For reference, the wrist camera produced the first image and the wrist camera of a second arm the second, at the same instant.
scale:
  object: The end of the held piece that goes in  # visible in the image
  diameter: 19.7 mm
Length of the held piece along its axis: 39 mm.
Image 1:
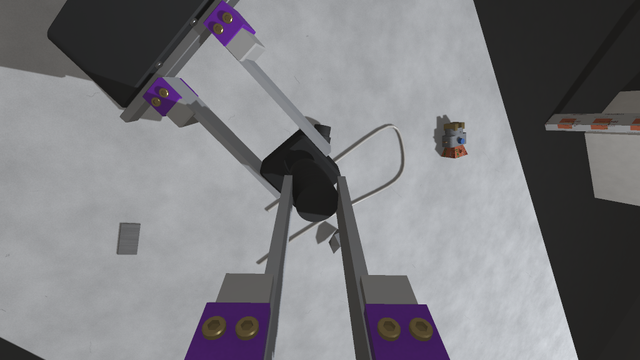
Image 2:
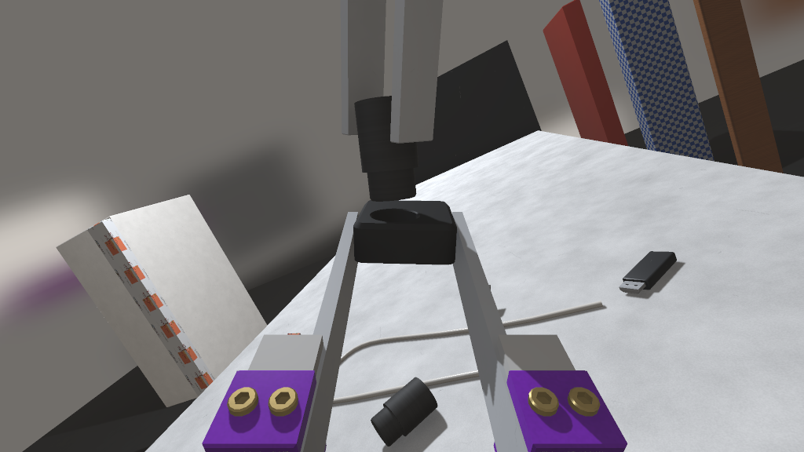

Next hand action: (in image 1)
Tilt the held piece's back end 9 degrees left, pivoting on its tip. Shift the held piece 3.4 mm left and 2.8 mm towards the camera. Then guide it straight in.
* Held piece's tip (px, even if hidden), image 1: (304,171)
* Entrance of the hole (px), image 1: (299,164)
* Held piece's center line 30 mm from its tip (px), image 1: (314,194)
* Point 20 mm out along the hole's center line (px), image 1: (299,177)
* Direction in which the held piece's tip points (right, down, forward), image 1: [-0.22, -0.45, 0.86]
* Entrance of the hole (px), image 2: (394,214)
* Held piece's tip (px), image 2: (393,198)
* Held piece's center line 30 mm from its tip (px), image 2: (386,125)
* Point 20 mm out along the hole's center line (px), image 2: (395,166)
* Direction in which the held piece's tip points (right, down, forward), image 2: [0.10, 0.98, 0.20]
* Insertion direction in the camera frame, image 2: [-0.01, 0.95, 0.31]
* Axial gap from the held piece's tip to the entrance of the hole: 6.2 mm
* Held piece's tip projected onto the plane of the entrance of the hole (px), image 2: (393,212)
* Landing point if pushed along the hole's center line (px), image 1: (304,168)
